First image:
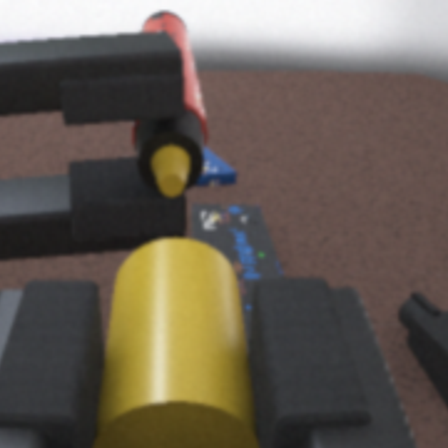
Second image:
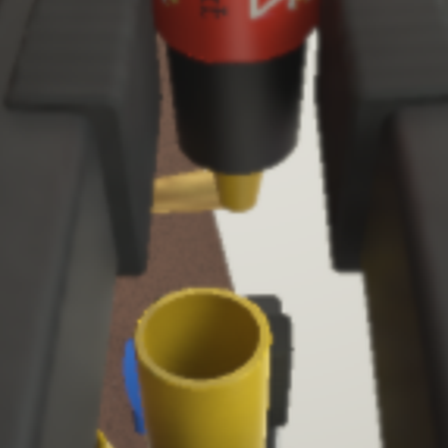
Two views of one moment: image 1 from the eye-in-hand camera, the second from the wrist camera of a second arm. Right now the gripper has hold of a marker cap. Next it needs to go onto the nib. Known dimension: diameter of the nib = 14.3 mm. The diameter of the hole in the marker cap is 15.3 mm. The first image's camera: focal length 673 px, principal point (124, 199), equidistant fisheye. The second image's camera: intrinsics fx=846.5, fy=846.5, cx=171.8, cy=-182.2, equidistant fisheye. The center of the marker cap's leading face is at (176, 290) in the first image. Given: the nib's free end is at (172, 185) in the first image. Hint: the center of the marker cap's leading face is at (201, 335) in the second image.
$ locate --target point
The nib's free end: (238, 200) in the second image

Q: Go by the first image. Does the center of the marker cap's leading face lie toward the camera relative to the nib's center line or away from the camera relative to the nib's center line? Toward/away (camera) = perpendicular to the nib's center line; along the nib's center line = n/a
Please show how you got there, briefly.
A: The first image: leading end at (176, 290), nib at (172, 185)
The second image: leading end at (201, 335), nib at (238, 200)
Let g be the gap along the axis, d the offset away from the first image's camera, and s the offset to the right in the first image
s ≈ 0.0 mm
In the first image it looks 15.4 mm out along the axis: 0.42 g + 0.91 d = 15.4
In the second image it looks 18.6 mm out along the axis: 0.72 g - 0.02 d - 0.7 s = 18.6
Solving: g = 26.0 mm, d = 4.9 mm
Final answer: away
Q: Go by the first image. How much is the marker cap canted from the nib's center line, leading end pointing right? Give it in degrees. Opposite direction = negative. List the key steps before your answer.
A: Leading end at (176, 290)
30 mm back along its center line: (176, 441)
If it were straight, that would be at (181, 441)
The difference has a component of 5.2 px left
At about 9.09 px/mm, that's 5.2 / 9.09 = 0.6 mm
Its tail end leans asin(0.6 / 30) = 1° that way, so its leading end points right
Final answer: 1
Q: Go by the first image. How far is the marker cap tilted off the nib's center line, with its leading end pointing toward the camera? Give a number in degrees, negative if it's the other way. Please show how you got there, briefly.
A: Leading end at (176, 290)
30 mm back along its center line: (176, 441)
If it were straight, that would be at (181, 441)
The difference has a component of 0.0 px away from the camera
At about 6.08 px/mm, that's 0.0 / 6.08 = 0.0 mm
Its tail end leans asin(0.0 / 30) = 0° that way
Final answer: 0
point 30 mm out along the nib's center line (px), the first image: (175, 277)
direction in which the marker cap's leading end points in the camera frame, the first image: [0.06, -0.44, 0.89]
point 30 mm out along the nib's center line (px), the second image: (238, 352)
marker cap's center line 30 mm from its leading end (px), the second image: (206, 444)
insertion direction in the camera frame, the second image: [-0.05, -0.95, -0.31]
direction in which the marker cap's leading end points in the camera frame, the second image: [-0.05, -0.95, -0.29]
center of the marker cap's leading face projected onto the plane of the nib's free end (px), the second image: (195, 199)
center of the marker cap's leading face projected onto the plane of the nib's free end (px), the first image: (173, 209)
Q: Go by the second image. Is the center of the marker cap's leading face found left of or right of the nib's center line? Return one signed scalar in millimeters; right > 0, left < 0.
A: -4.8
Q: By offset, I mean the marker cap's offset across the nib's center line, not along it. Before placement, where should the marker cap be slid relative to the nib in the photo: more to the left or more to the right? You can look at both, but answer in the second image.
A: It should be slid more to the right.
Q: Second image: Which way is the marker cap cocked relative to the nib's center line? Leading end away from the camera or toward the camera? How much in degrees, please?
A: away, 1 degree
